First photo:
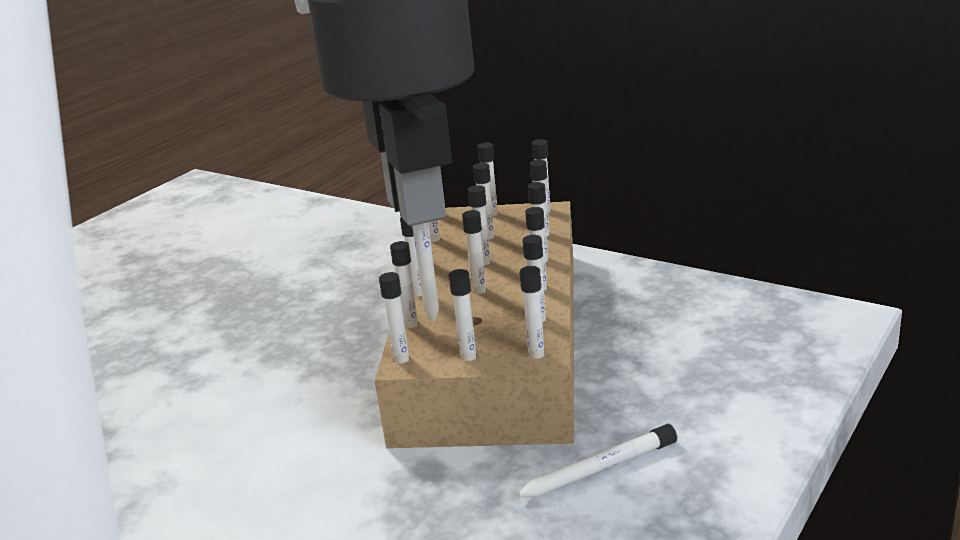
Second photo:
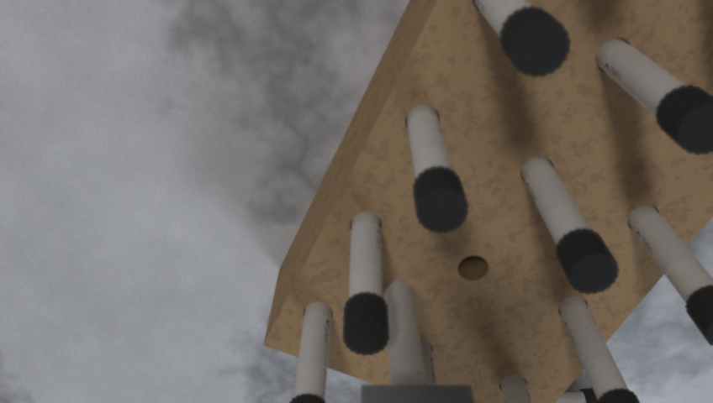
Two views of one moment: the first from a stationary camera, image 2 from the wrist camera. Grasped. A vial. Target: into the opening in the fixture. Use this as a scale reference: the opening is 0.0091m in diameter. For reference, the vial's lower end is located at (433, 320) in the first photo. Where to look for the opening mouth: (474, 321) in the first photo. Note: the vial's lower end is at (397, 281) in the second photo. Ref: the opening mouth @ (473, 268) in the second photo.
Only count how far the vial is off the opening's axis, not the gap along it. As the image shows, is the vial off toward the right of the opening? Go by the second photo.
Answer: No

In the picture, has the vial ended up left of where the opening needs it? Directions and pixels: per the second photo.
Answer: Yes

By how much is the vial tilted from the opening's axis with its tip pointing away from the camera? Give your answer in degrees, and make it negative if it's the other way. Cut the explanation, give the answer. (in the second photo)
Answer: 3

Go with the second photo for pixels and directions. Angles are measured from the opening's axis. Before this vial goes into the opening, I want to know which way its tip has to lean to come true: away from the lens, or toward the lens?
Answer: Toward the lens

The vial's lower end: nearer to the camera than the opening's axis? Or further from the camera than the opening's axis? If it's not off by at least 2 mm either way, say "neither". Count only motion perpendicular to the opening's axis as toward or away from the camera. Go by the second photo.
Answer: nearer
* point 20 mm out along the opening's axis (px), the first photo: (470, 289)
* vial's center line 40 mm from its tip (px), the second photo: (407, 375)
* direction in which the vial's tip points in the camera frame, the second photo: [0.00, -0.43, 0.90]
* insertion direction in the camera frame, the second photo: [0.01, -0.48, 0.88]
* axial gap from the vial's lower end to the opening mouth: 7 mm
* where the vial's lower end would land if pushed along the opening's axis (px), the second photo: (396, 267)
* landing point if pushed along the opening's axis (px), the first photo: (434, 331)
